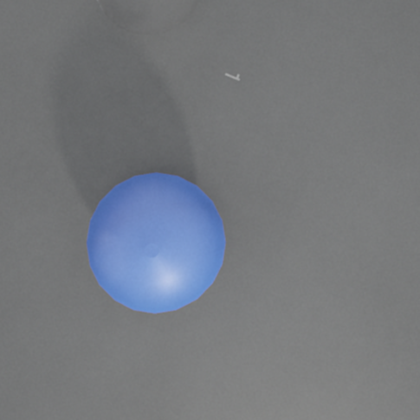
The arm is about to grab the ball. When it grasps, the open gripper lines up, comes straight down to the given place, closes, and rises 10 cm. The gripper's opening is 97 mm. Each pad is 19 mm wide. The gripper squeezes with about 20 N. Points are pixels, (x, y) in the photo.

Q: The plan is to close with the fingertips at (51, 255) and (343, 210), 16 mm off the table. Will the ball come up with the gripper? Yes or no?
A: Yes
